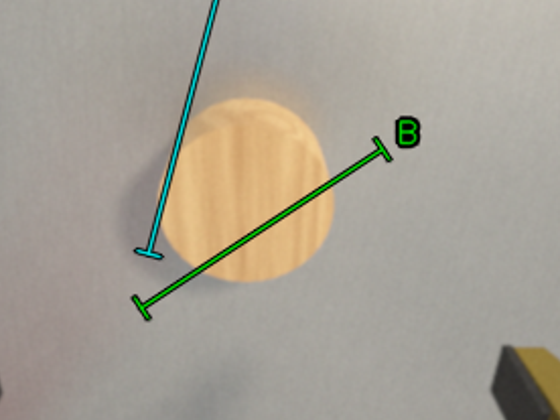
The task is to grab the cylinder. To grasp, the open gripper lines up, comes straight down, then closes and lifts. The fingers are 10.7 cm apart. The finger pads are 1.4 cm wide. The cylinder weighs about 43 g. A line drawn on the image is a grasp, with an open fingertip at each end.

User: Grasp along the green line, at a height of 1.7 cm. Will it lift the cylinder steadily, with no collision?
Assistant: Yes.
